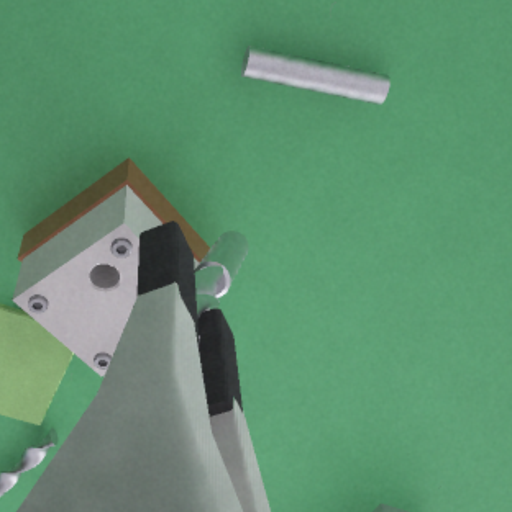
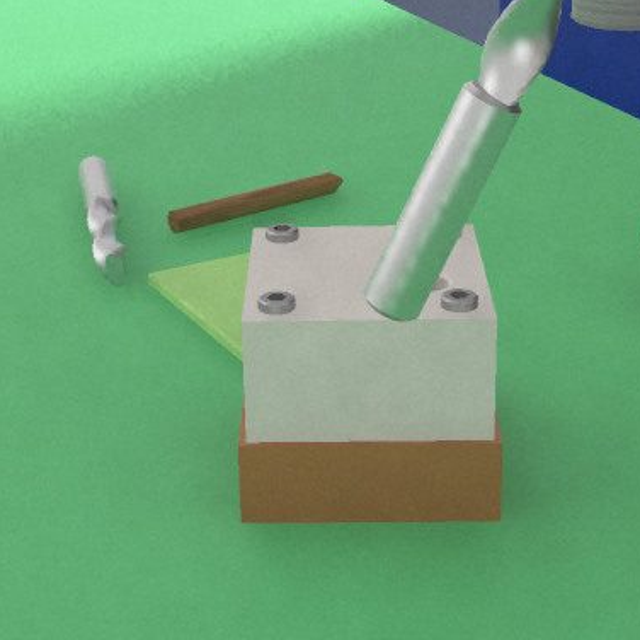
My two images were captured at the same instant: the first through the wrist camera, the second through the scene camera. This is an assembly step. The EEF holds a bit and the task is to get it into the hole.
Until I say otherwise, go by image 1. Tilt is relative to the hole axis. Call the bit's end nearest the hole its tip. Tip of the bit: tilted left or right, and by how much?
Right by 13°
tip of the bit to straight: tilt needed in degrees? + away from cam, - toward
-21°
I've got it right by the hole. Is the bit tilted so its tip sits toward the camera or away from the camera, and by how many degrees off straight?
Tip away from the camera, 21°
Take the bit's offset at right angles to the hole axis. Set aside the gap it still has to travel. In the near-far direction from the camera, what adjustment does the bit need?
Move it farther from the camera.
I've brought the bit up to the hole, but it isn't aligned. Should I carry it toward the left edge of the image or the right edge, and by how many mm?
The left edge, 36 mm
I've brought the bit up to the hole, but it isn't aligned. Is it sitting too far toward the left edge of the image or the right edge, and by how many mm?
The right edge, 36 mm
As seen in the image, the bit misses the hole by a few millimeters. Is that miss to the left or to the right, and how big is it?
To the right, 36 mm
